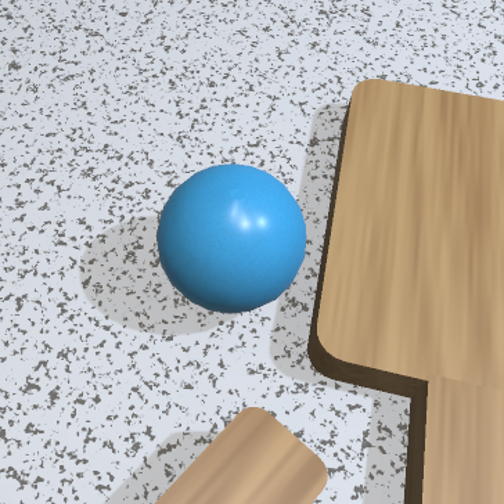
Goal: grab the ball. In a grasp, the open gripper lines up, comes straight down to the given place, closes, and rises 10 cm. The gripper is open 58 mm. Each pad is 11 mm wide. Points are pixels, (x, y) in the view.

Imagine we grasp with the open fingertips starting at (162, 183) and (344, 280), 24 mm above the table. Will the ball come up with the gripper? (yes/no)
yes
